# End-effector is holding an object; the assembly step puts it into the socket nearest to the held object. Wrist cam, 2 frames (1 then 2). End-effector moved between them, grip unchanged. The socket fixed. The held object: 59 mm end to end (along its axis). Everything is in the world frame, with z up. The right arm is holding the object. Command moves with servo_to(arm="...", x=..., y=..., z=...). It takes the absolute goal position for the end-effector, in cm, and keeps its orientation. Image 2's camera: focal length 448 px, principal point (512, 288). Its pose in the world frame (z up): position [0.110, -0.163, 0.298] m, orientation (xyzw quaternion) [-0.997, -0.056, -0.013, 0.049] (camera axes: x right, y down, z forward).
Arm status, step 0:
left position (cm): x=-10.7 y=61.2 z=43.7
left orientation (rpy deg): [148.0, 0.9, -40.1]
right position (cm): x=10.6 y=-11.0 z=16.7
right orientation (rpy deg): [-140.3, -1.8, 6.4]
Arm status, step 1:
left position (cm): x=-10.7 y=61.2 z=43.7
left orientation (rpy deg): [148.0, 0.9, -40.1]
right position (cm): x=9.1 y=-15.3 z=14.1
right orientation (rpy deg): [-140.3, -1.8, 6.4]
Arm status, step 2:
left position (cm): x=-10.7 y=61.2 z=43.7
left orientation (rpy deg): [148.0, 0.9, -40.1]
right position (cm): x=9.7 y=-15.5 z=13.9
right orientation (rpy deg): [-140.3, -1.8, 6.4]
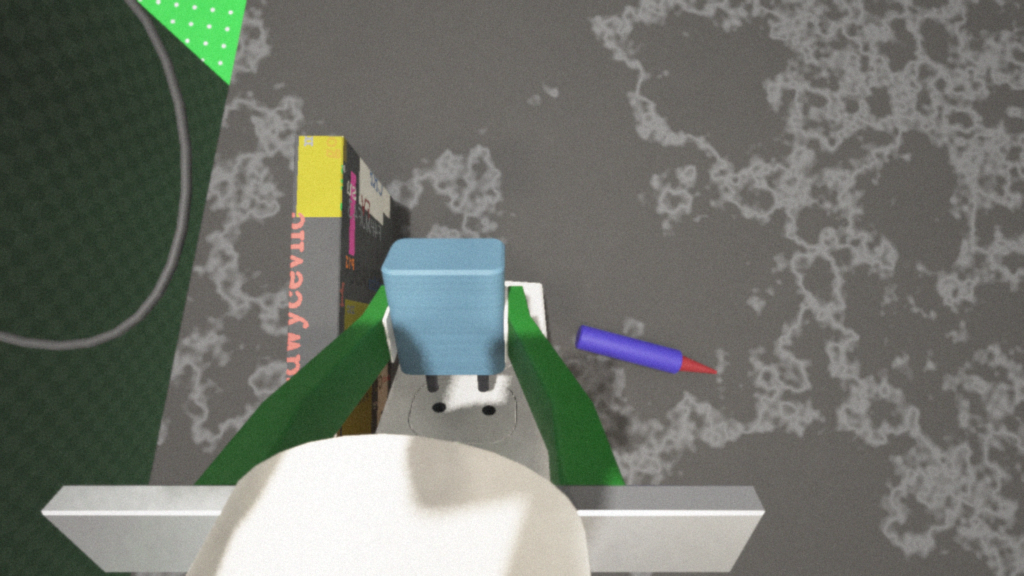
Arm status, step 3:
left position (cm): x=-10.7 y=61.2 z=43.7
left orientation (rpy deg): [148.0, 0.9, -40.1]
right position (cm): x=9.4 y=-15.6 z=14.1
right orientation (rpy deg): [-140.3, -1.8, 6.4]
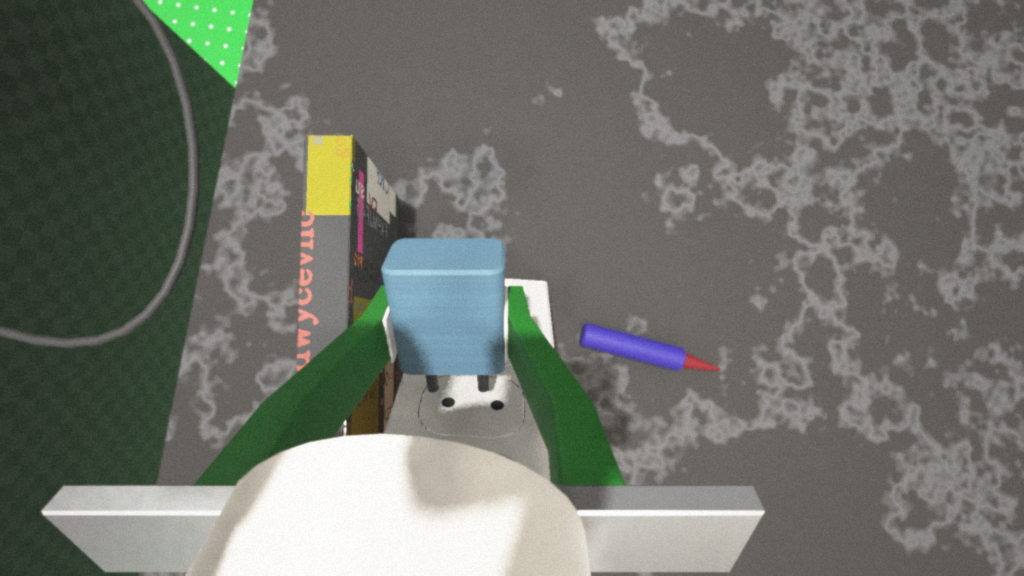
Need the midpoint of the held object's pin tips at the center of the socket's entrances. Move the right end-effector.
servo_to(arm="right", x=10.0, y=-16.2, z=13.6)
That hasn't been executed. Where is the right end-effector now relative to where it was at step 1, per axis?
x=0.3 y=-0.3 z=0.0
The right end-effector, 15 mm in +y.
servo_to(arm="right", x=9.4, y=-14.1, z=14.1)
